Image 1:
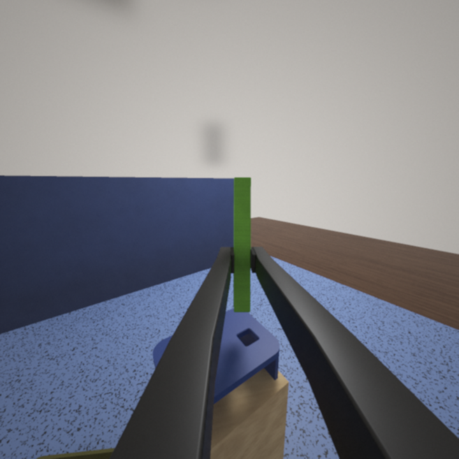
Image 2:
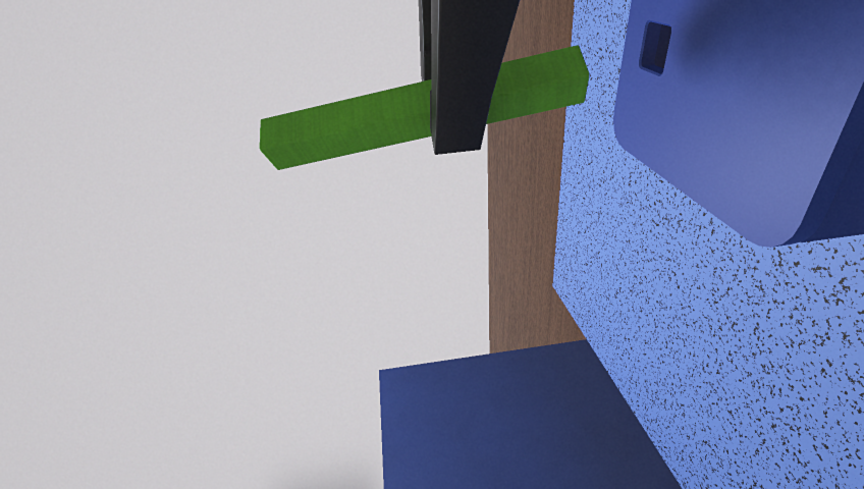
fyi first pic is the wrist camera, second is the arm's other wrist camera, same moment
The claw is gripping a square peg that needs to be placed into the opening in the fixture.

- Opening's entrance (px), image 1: x=247, y=336
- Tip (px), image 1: x=241, y=308
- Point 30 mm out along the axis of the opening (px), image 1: x=248, y=299
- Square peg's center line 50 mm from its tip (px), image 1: x=241, y=236
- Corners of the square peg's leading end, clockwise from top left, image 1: x=233, y=305, x=248, y=304, x=250, y=312, x=233, y=312
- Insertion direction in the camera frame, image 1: [0.01, 0.98, 0.22]
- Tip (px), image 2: x=581, y=74
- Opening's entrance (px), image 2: x=654, y=48
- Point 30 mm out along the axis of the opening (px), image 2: x=547, y=58
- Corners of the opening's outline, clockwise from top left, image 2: x=646, y=21, x=671, y=27, x=661, y=75, x=638, y=66
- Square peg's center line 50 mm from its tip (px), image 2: x=402, y=115
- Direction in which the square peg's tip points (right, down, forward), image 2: [0.98, -0.19, -0.11]
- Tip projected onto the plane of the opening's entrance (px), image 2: x=654, y=66
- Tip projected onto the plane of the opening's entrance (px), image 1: x=241, y=333
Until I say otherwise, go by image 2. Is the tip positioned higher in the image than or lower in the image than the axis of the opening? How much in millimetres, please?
Lower, 5 mm
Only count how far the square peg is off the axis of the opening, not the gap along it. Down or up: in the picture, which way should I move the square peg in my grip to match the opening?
up
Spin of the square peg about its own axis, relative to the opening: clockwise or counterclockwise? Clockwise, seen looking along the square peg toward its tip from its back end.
Clockwise
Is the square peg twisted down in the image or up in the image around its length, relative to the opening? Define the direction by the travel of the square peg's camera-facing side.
Down
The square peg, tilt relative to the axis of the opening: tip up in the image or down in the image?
Up
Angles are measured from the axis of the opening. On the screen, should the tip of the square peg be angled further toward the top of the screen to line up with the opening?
No
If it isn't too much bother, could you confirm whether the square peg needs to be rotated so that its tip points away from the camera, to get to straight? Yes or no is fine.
Yes
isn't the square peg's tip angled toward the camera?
yes
